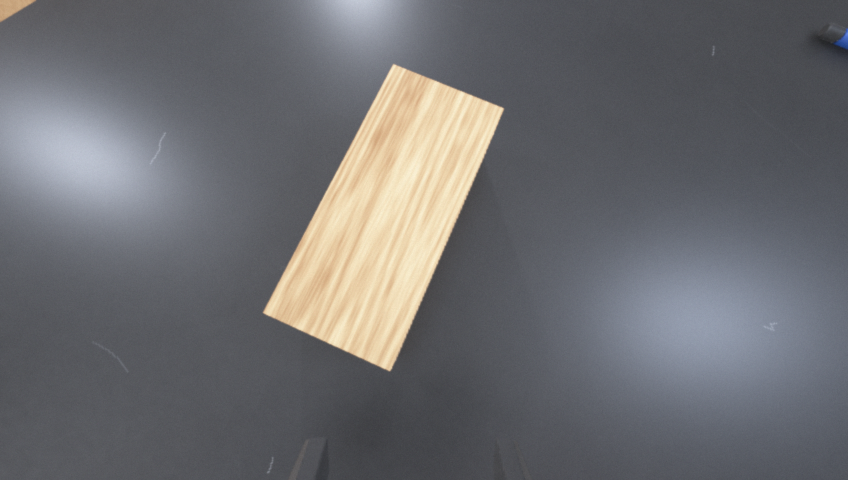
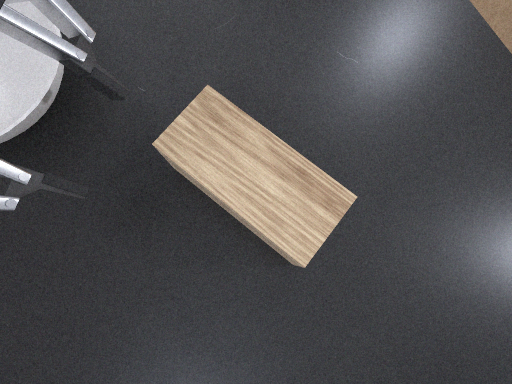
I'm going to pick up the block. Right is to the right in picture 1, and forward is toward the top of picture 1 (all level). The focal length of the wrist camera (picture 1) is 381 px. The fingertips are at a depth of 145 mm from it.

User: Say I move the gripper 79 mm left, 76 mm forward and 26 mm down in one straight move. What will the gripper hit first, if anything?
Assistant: The block
